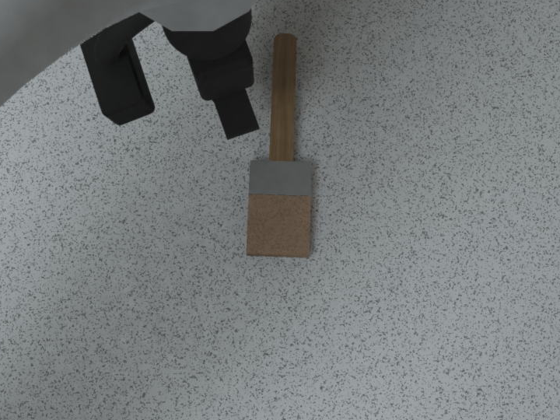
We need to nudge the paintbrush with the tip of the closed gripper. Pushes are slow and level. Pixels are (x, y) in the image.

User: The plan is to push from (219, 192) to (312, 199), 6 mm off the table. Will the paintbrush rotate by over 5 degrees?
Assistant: Yes.
